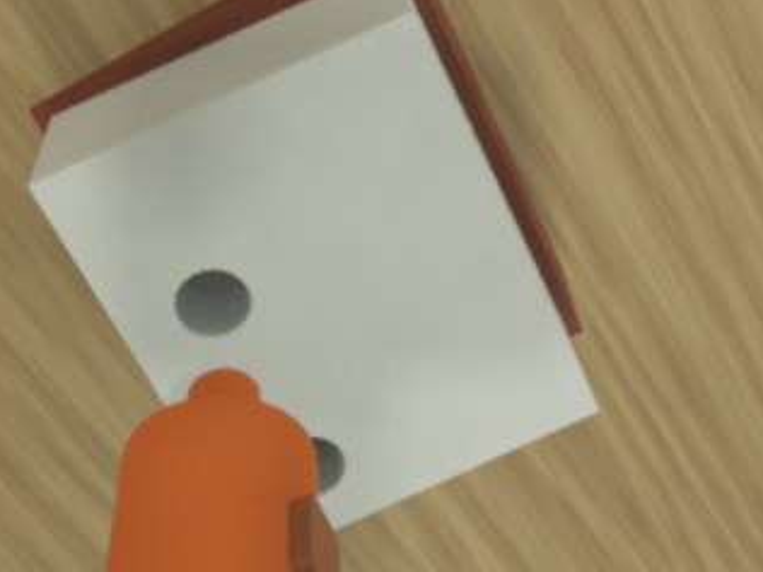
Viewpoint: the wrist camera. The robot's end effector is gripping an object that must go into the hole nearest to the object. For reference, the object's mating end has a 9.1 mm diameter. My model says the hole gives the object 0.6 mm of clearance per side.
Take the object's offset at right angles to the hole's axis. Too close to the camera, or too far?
Too far.

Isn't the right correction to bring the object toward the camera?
Yes

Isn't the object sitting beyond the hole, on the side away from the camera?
Yes

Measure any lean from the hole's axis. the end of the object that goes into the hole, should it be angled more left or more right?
left

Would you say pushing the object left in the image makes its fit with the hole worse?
No

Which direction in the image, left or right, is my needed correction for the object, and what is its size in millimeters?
Left, 1.9 mm

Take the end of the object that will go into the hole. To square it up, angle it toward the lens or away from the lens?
Away from the lens

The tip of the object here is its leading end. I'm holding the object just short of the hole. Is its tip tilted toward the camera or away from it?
Toward the camera.
